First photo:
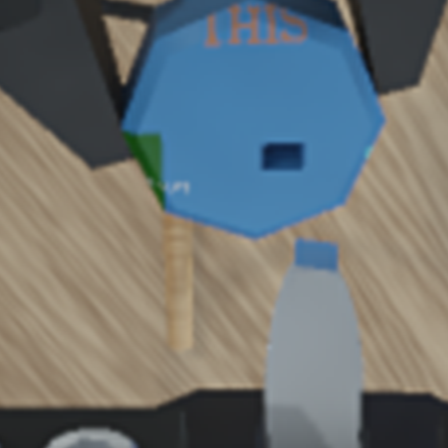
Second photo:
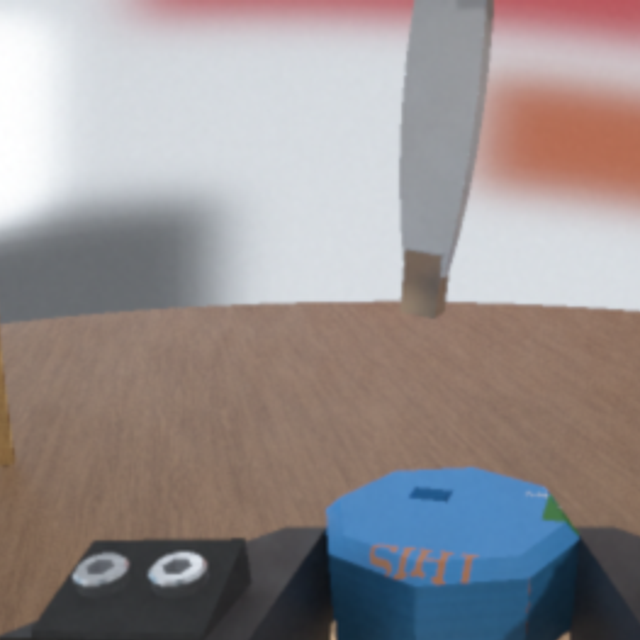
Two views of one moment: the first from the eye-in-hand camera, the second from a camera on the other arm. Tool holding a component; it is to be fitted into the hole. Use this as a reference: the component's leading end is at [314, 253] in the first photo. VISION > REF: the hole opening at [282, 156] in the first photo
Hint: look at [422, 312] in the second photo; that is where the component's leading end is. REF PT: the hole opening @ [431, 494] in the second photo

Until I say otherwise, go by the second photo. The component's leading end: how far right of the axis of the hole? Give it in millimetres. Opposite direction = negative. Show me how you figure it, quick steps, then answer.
Tip at [422, 312], hole at [431, 494]
Gap along the axis ≈ 25.1 mm
Pushed straight in, it lands at [422, 492]
Its miss has a component of 8.4 px left
Scale that way ≈ 7.27 px/mm
Offset = 8.4 / 7.27 = 1.2 mm
So: -1.2
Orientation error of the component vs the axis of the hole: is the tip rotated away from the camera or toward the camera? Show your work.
If it were straight, the component would be seen about 80° from end-on
It's seen about 71° from end-on
Its back end leans 80 - 71 = 9° toward the camera, so its tip points away from the camera
So: Away
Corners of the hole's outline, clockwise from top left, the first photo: [261, 143], [303, 142], [303, 169], [262, 171]
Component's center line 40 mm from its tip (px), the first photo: [312, 431]
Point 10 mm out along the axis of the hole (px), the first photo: [290, 191]
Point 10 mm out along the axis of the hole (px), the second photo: [431, 425]
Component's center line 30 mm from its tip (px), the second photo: [445, 77]
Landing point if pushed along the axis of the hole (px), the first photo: [292, 159]
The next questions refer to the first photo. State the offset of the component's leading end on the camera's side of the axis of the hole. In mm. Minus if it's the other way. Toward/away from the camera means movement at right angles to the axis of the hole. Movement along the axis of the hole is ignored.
-0.6
